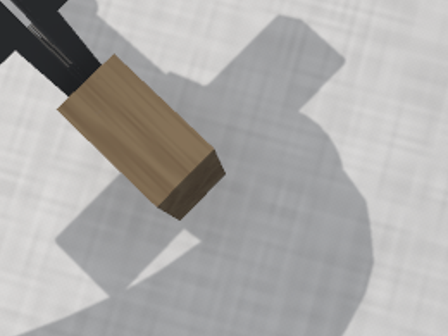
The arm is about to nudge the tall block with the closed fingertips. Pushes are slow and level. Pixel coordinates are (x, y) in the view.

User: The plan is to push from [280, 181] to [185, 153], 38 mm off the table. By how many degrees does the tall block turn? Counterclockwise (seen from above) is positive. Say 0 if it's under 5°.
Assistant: 0
